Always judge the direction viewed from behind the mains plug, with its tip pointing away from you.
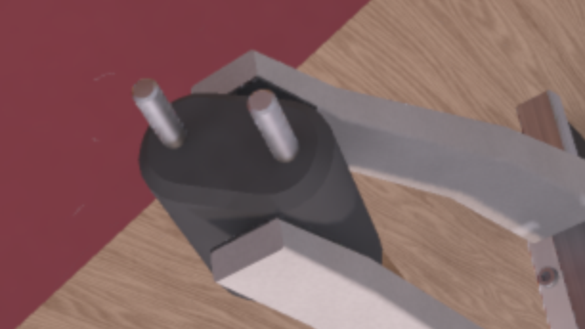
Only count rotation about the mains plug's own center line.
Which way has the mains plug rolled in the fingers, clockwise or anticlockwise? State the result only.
Anticlockwise
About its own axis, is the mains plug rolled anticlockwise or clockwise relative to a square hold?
Anticlockwise
